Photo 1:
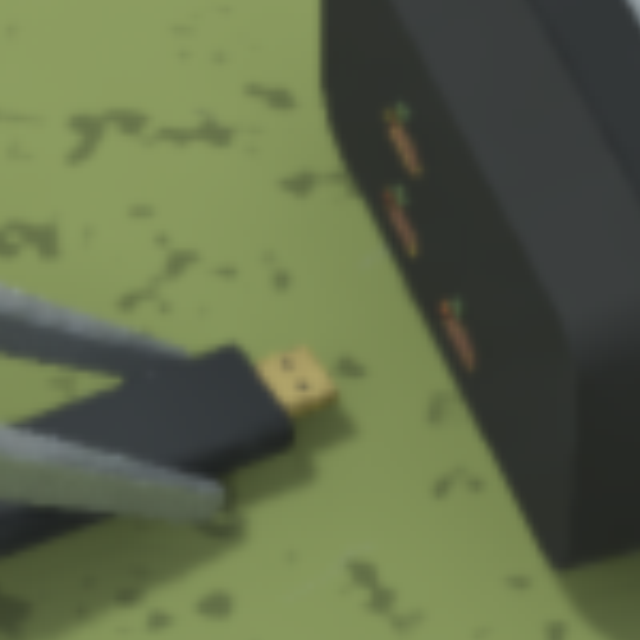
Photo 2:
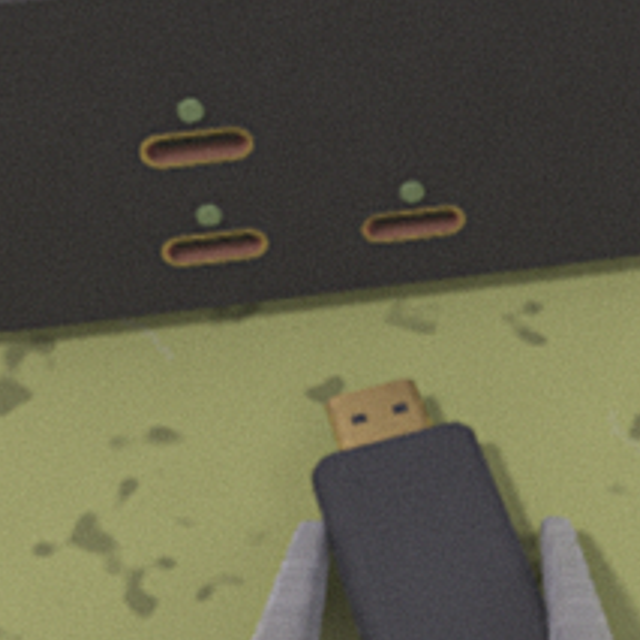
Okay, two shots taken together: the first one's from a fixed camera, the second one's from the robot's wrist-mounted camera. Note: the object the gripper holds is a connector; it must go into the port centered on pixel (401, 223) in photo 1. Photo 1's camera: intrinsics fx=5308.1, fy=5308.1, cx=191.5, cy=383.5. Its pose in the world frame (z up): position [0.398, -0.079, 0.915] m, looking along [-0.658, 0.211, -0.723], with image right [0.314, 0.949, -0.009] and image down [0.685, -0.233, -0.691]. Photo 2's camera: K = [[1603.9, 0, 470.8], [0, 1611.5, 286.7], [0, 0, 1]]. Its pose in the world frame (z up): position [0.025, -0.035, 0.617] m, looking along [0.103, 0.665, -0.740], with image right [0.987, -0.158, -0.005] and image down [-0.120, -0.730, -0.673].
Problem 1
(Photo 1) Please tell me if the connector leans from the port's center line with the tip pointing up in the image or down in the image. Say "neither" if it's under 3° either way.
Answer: up
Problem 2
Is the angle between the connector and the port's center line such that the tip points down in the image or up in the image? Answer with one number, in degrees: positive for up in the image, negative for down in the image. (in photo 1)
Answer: 6
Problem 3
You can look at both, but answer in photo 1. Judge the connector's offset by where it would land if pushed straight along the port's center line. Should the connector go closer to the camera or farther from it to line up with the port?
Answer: Farther
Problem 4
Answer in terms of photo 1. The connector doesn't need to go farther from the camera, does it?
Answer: Yes, it does.
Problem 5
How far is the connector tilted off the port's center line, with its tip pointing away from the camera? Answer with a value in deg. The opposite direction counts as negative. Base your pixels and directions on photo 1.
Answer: 7
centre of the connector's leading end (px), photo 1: (321, 373)
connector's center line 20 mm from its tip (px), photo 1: (154, 435)
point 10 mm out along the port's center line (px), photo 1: (313, 244)
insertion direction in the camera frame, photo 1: [0.95, -0.23, 0.21]
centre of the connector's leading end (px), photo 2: (370, 394)
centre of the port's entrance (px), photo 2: (214, 247)
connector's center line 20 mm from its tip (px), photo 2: (437, 580)
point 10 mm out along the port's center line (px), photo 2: (221, 331)
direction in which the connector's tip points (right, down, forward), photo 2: [-0.31, -0.70, 0.65]
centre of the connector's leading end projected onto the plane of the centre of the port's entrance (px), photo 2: (353, 284)
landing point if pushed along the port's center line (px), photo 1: (437, 344)
